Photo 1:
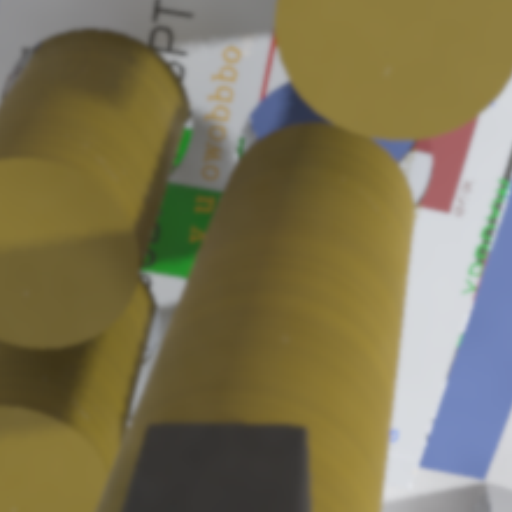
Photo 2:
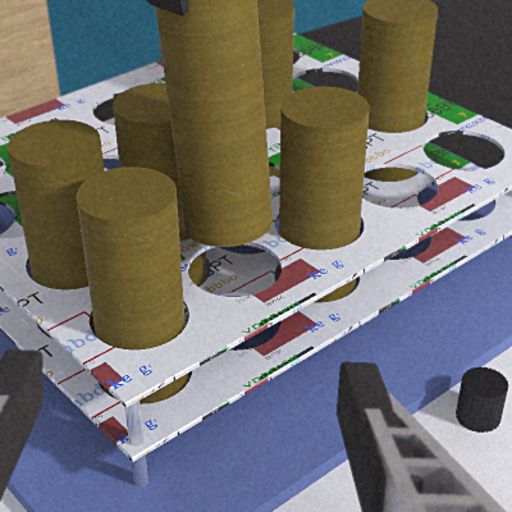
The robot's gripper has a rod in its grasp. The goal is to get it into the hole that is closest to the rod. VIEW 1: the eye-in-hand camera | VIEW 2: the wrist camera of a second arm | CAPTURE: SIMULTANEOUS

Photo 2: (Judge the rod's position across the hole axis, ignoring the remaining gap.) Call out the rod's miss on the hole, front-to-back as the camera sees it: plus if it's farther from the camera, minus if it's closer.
+1.3 mm

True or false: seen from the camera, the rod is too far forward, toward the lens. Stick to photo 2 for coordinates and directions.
False

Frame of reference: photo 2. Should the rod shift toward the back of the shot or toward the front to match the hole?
Toward the front

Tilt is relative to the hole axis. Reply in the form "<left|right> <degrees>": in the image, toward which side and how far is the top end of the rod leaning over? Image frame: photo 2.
left 4

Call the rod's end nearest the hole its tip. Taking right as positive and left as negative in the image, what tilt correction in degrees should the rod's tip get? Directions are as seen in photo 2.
-4°

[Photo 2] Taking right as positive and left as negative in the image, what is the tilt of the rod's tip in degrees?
4°

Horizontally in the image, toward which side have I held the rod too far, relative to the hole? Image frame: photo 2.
The left.

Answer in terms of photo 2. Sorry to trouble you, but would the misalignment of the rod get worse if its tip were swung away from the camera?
No

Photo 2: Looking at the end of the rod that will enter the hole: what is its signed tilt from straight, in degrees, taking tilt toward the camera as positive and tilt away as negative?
3°

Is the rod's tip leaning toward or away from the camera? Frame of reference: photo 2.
It's leaning toward the camera.
